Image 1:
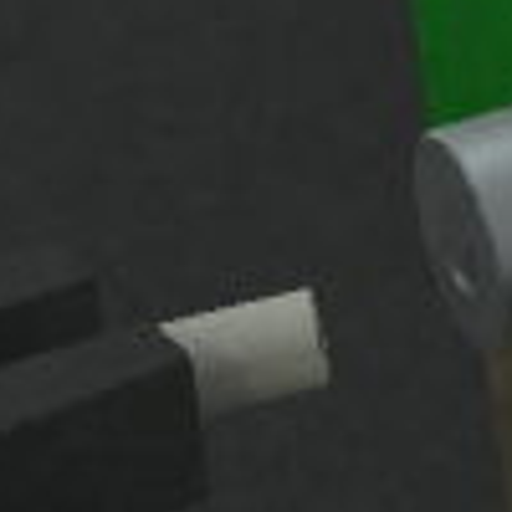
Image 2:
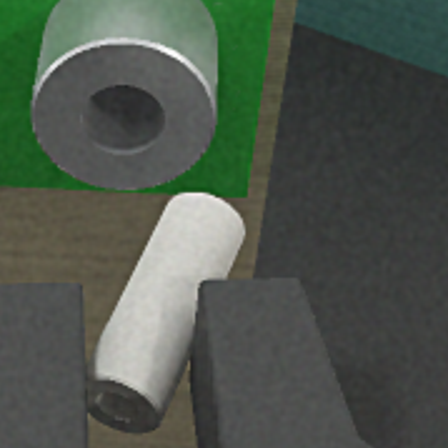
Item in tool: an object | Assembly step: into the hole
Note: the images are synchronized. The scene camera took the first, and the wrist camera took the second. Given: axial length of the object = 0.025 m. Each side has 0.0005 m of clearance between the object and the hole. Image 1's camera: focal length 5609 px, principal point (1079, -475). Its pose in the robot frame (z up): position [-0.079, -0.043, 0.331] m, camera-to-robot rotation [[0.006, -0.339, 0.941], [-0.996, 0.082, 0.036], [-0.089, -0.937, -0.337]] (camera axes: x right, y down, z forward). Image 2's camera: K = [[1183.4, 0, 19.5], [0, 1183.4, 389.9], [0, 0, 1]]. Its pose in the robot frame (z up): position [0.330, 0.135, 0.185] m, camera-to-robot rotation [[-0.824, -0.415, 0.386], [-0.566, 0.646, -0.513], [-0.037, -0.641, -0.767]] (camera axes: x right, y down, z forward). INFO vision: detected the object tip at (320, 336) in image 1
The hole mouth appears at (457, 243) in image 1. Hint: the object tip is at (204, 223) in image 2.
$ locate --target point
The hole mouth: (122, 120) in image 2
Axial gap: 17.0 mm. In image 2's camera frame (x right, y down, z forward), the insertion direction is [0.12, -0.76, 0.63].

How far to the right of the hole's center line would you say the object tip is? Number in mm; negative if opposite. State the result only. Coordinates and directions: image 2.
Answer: 9.7

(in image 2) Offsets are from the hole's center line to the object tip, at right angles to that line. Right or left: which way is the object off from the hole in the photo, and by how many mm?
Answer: Right, 9.7 mm
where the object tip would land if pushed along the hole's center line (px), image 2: (206, 123)

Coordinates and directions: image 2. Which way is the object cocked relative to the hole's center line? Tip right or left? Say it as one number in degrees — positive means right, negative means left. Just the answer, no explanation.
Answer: 18
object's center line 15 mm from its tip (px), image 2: (154, 328)
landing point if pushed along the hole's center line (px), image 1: (495, 282)
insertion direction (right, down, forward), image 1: [0.88, -0.23, 0.41]

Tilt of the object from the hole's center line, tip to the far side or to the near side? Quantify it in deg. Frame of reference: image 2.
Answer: 5 degrees to the near side

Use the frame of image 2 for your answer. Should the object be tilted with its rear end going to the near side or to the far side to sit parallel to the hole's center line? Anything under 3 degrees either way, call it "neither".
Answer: near side
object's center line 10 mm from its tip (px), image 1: (210, 363)
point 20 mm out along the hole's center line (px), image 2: (111, 238)
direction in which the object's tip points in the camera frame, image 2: [0.41, -0.76, 0.50]
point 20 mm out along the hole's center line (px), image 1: (252, 306)

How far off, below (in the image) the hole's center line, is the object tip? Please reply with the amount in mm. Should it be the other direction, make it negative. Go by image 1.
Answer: 4.4
